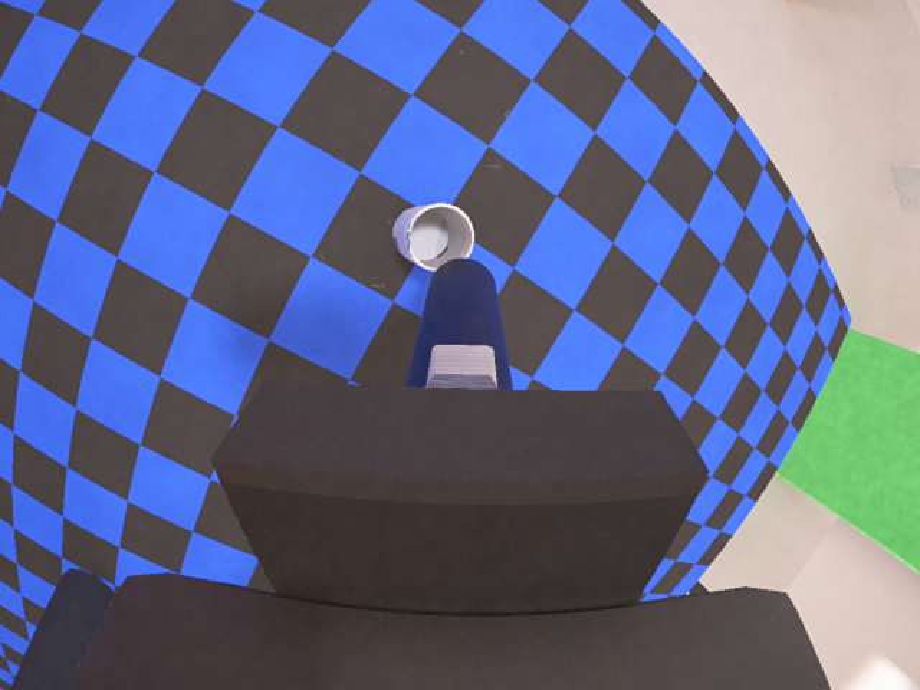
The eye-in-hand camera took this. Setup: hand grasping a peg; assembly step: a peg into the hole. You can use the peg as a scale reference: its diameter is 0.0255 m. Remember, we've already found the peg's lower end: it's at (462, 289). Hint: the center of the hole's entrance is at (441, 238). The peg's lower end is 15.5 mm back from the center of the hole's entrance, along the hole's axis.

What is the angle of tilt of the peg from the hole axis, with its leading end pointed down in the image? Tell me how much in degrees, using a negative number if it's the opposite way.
-16
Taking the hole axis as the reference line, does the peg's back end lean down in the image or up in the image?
Down
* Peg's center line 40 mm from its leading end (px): (461, 337)
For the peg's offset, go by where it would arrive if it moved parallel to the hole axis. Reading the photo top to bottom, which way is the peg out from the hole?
Toward the bottom
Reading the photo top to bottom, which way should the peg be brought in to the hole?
Toward the top
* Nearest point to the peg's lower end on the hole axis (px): (451, 240)
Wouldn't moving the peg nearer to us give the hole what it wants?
Yes
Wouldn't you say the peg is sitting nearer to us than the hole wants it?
No
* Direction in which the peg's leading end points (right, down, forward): [0.02, -0.47, 0.88]
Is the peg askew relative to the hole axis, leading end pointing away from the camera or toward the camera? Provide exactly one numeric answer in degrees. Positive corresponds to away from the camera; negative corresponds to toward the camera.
12
